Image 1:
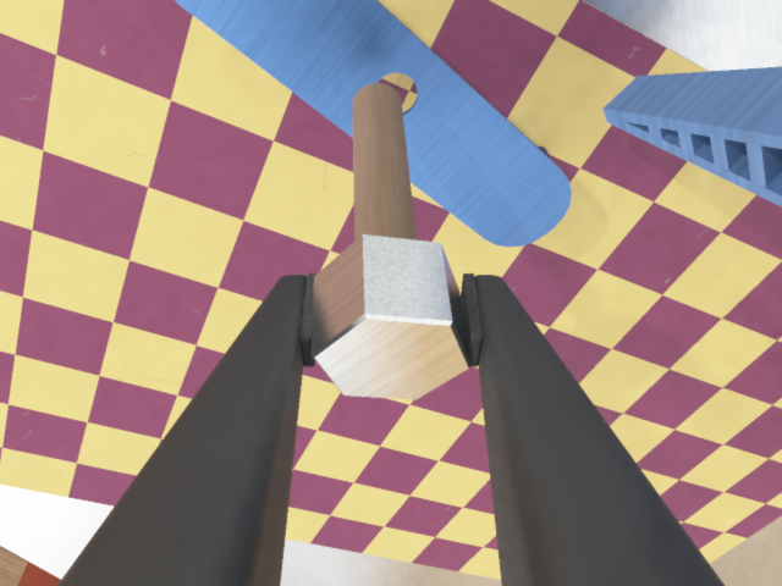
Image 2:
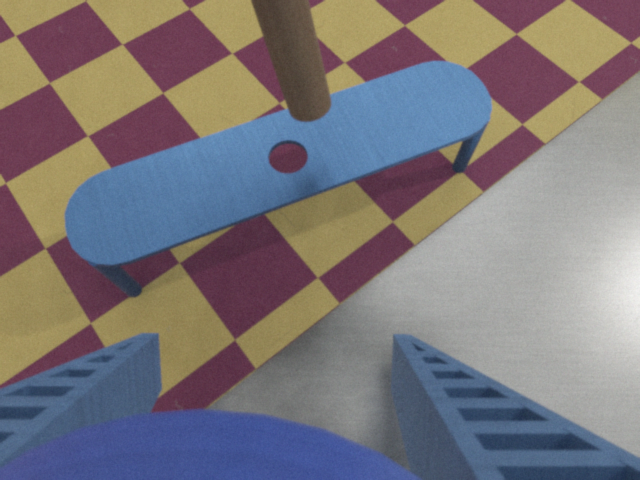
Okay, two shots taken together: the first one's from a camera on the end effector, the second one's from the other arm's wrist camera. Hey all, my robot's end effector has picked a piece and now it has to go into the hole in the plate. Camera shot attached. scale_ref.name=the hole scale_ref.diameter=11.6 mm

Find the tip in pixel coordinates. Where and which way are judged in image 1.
(377, 105)

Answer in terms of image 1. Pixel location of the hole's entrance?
(395, 95)

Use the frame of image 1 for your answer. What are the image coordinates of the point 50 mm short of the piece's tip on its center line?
(387, 267)

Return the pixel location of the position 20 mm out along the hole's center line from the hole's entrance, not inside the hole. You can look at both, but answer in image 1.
(400, 127)

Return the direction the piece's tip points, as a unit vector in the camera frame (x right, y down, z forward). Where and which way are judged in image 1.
[-0.05, -0.77, 0.64]

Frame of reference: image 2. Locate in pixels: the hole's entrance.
(288, 156)

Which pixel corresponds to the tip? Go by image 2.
(309, 105)

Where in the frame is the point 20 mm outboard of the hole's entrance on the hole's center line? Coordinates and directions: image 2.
(282, 111)

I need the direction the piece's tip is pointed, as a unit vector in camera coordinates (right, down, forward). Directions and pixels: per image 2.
[0.19, 0.48, 0.86]

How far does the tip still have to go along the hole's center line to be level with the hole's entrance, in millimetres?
19.2 mm

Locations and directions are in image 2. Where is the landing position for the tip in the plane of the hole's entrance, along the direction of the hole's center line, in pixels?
(311, 148)

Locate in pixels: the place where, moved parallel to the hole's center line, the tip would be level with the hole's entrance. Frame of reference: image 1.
(374, 76)

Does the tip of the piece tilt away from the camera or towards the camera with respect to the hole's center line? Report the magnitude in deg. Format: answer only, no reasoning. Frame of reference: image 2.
towards, 6°

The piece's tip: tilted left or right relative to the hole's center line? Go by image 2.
right

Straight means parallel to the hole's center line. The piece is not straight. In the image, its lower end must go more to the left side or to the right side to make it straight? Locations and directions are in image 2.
left

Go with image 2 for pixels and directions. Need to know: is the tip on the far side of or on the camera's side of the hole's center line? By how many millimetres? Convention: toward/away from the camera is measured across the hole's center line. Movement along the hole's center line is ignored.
far side, 2.0 mm

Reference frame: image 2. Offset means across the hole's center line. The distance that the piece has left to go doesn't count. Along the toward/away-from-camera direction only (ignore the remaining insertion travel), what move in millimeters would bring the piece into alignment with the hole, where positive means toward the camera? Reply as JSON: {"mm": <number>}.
{"mm": 2.0}

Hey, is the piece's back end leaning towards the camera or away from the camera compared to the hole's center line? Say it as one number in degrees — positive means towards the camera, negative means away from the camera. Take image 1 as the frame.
-11

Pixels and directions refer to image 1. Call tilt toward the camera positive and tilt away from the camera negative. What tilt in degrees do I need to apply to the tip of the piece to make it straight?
-11°

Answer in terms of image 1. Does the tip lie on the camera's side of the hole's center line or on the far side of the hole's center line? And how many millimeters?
camera's side, 5.6 mm

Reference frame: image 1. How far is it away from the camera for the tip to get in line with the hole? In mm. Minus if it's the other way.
5.6
